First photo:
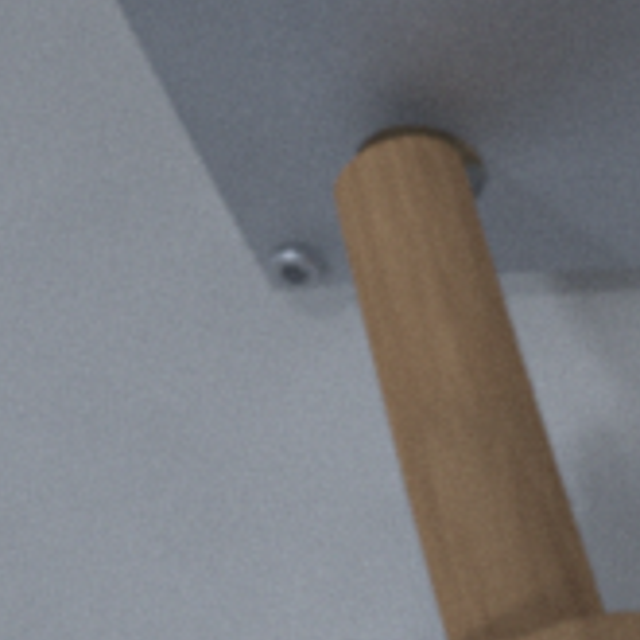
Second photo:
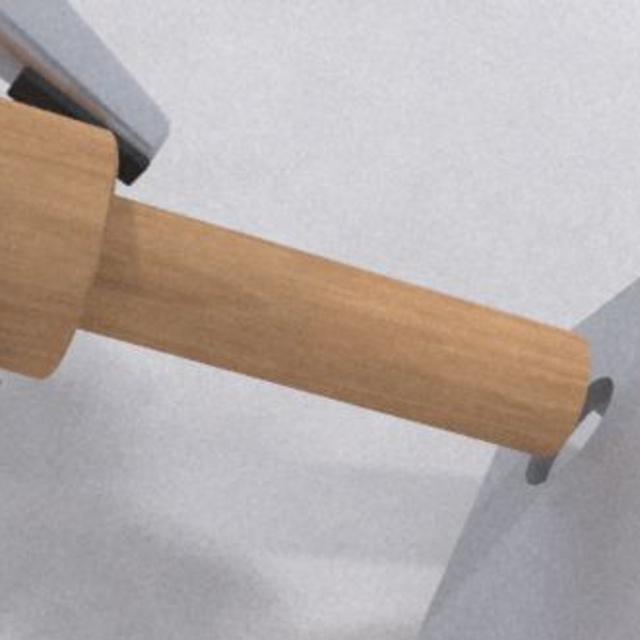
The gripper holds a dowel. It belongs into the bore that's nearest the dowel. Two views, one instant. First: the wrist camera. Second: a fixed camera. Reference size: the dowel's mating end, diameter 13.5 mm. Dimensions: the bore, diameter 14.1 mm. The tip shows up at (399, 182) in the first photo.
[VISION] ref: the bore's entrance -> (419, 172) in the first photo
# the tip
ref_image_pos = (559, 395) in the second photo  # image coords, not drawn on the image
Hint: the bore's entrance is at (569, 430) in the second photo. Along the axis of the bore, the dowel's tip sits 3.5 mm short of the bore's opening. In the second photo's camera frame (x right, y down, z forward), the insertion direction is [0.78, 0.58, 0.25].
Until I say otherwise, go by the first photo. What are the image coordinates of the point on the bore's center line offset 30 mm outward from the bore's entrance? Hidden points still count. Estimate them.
(370, 415)
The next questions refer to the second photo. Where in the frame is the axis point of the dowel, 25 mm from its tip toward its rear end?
(338, 331)
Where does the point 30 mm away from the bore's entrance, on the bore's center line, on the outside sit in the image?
(346, 258)
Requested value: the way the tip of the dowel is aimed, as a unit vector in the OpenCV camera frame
[0.91, 0.24, 0.33]
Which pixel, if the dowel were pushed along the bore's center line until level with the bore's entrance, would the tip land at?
(584, 415)
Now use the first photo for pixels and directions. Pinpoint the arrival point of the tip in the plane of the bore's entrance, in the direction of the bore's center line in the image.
(404, 158)
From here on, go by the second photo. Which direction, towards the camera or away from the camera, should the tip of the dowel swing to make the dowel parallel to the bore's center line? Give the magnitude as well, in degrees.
8° towards
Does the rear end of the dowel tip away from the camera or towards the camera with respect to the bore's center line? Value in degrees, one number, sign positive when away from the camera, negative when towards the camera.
-8
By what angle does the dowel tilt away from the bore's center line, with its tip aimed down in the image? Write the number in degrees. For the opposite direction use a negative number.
-20
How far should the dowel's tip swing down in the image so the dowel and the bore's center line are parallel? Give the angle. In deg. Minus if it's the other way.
20
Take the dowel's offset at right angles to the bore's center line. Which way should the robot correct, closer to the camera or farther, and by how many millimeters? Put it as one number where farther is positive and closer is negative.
+1 mm
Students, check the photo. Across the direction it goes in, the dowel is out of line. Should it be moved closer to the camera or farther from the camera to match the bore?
Farther
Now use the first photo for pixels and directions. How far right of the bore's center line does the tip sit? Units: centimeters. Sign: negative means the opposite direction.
-0.2
